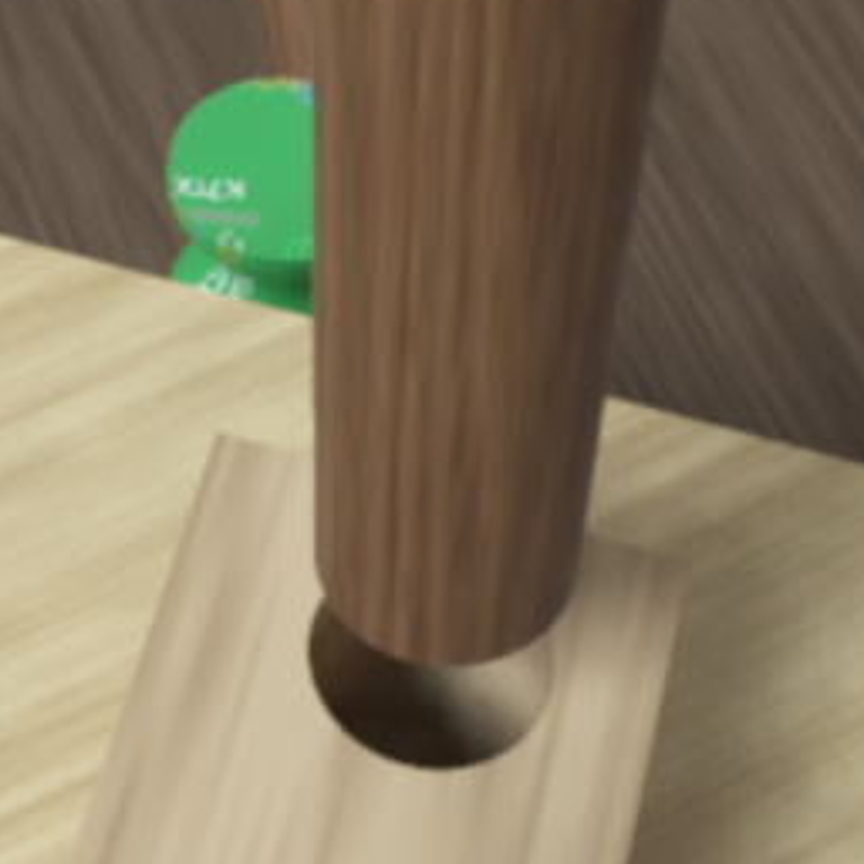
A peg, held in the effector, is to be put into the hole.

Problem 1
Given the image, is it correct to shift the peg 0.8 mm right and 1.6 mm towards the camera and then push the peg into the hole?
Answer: Not yet. That move goes the wrong way. Swing the peg's back end 5° right and 2° towards the camera, pivoting on its lower end. Shift the peg 0.8 mm right and 1.6 mm away from the camera. Then guide it straight in.

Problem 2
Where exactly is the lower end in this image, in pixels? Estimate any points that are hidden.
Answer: (444, 564)

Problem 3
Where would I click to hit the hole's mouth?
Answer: (430, 655)

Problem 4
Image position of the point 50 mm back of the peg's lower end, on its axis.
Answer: (477, 133)

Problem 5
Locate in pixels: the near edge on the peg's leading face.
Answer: (420, 653)

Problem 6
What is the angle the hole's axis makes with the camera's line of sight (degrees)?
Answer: 27°

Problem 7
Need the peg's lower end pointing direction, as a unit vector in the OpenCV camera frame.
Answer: [0.06, 0.60, 0.80]

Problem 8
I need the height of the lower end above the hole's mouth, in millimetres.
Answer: 18.5 mm

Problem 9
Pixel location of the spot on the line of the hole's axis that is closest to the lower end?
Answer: (459, 550)

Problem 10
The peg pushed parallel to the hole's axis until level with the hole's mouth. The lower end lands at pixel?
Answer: (417, 668)

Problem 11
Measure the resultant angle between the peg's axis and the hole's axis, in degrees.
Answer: 6°
